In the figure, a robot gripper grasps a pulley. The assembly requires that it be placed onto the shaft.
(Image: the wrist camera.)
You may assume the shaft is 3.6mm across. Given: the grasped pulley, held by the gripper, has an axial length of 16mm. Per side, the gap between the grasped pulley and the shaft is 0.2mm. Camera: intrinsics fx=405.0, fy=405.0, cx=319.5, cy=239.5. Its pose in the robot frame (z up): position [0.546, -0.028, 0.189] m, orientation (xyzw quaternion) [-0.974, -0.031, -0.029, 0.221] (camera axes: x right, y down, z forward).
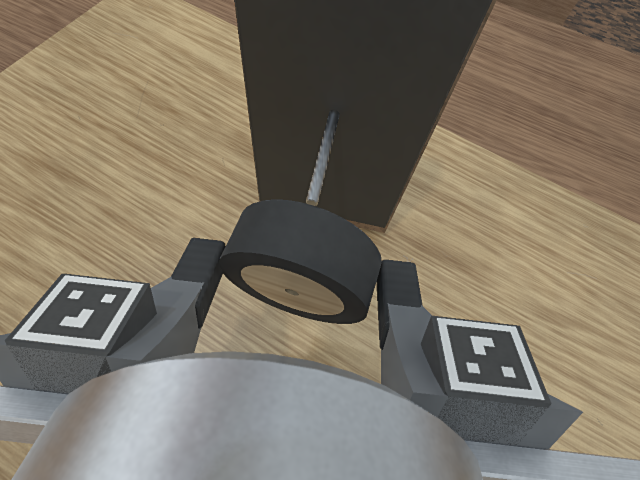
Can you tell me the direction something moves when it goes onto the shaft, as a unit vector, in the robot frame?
[0.16, 0.99, 0.00]
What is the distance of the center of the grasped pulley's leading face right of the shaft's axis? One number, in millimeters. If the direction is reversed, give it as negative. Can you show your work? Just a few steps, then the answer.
Leading end at [310, 242], shaft at [311, 203]
Gap along the axis ≈ 12.7 mm
Pushed straight on, it lands at [319, 204]
Its miss has a component of 8.3 px right
Scale that way ≈ 3.41 px/mm
Offset = 8.3 / 3.41 = 2.4 mm
=> 2.4
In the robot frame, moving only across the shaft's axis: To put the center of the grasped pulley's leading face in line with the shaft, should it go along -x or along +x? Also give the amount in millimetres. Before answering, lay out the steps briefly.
Move right ≈ -2.4 mm, along [0.99, -0.16, -0.06]
Move farther from the camera ≈ 0.9 mm, along [-0.06, 0.01, -1.00]
x: -2.4 × 0.99 + 0.9 × -0.06 = -2.4 mm
=> 2.4 mm -x
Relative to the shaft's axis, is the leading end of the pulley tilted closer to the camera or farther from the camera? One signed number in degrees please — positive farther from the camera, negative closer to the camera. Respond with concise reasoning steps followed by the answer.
If it were straight, the pulley would be seen about 65° from end-on
It's seen about 65° from end-on
Its tail end leans 65 - 65 = 0°
=> 0
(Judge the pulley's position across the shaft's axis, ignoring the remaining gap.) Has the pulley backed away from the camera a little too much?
No
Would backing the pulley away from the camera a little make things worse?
No
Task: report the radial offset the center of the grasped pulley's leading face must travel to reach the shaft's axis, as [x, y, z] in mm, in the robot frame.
[-2.5, 0.4, -0.7]
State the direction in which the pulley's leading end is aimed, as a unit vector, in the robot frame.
[0.26, 0.96, -0.01]
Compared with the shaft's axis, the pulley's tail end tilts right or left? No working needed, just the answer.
left
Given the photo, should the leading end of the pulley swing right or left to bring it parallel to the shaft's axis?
left
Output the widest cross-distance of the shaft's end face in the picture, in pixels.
12
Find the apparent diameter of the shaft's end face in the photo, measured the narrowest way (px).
6
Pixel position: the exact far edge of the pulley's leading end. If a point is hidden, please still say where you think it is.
[303, 267]
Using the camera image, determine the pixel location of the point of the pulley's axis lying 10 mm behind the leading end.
[298, 273]
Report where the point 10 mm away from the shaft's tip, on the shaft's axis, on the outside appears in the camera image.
[304, 233]
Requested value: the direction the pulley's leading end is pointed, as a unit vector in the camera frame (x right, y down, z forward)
[0.31, -0.84, 0.44]
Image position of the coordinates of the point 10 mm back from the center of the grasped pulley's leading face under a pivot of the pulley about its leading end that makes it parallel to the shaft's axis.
[302, 274]
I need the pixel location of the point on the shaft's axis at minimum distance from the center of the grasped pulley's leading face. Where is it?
[301, 241]
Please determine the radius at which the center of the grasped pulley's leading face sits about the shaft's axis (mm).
2.6
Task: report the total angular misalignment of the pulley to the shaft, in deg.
6
